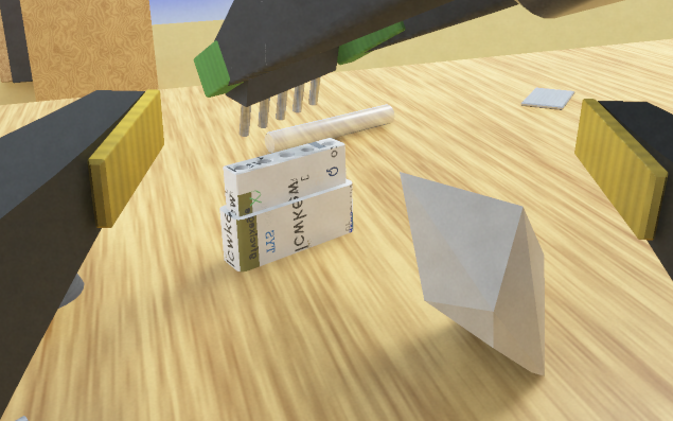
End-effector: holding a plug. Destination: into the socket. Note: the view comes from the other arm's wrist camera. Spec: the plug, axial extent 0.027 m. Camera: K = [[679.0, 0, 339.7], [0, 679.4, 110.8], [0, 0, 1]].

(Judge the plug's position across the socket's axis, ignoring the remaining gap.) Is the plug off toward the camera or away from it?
away
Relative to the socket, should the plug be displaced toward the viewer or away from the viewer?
Toward the viewer
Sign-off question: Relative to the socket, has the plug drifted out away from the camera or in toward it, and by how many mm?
Out away from the camera, 10.2 mm
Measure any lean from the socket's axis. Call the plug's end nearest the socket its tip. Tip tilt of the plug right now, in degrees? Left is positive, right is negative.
+8°
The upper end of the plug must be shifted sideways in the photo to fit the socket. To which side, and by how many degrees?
Left, 8°
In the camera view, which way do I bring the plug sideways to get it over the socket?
To the right
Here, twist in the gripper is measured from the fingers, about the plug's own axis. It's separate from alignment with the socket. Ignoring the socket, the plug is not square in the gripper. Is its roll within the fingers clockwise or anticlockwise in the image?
Anticlockwise
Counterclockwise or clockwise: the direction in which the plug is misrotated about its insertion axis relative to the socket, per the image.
counterclockwise
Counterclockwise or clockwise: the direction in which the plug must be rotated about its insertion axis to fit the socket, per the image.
clockwise
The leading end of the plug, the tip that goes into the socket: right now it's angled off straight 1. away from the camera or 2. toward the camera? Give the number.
1
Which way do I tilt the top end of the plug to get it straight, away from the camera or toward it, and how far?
Away from the camera, 13 degrees
